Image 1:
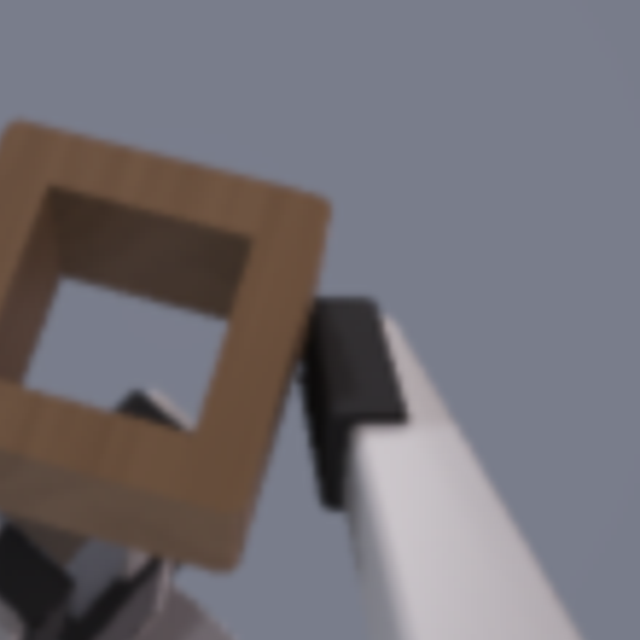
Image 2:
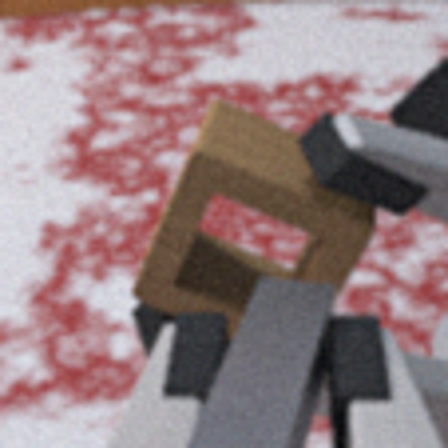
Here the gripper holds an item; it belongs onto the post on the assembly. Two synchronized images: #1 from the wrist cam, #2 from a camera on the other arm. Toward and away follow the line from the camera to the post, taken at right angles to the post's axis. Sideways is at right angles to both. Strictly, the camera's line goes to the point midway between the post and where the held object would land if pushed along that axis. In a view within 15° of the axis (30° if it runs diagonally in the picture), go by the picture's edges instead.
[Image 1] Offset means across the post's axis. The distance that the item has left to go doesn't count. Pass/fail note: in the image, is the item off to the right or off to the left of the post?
Off to the right
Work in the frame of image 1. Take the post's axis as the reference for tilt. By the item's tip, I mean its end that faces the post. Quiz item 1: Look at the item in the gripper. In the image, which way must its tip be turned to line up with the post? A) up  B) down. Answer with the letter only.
A
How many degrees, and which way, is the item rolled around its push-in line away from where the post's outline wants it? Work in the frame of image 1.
24° counterclockwise.
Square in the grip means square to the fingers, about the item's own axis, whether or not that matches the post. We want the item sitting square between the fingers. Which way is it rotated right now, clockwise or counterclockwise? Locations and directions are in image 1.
Right now it's rotated clockwise, by 17°.
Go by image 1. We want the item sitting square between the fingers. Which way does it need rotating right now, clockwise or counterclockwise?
It needs rotating counterclockwise, by 17°.
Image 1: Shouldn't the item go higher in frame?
No
